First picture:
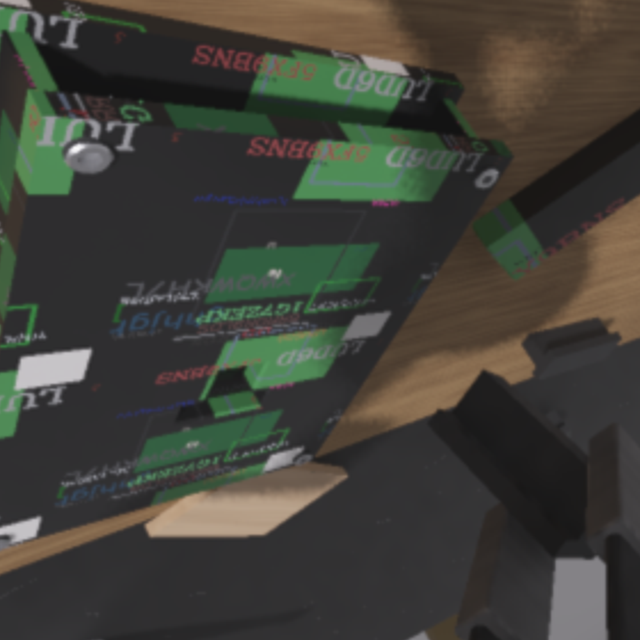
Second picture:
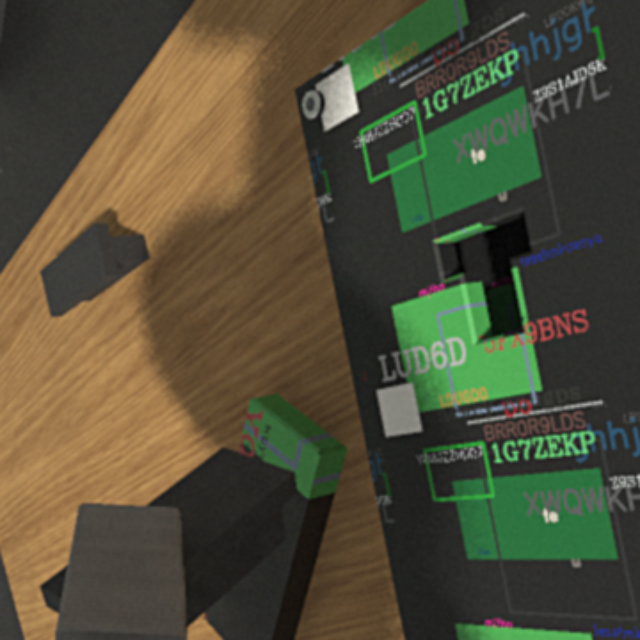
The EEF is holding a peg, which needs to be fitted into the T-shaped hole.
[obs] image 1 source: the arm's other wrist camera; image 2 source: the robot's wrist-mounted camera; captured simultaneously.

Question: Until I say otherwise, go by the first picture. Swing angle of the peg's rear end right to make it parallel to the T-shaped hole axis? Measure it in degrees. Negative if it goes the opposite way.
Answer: -8
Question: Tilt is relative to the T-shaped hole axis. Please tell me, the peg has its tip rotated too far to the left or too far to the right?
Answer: Too far to the left.
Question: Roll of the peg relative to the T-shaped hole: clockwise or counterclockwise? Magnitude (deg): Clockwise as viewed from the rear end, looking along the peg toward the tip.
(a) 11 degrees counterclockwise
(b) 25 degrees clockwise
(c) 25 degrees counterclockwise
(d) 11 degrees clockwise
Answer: b
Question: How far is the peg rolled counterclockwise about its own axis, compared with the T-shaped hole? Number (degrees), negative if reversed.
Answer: -25
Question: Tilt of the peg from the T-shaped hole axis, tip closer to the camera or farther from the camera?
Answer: farther
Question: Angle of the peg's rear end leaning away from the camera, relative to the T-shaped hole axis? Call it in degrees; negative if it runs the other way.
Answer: -19
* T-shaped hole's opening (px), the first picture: [231, 391]
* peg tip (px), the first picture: [471, 401]
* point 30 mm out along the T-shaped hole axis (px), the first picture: [289, 500]
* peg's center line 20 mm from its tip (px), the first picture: [524, 453]
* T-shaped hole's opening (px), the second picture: [487, 282]
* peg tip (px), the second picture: [263, 496]
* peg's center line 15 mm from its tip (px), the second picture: [210, 541]
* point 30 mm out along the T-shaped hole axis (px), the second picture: [362, 295]
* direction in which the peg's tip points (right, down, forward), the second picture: [0.66, -0.48, 0.58]
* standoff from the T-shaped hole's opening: 32.3 mm
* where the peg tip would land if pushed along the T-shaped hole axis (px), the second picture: [387, 465]
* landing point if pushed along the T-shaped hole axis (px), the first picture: [405, 296]
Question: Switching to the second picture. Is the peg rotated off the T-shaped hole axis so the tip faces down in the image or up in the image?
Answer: up
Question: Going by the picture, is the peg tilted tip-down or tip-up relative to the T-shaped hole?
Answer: tip-up
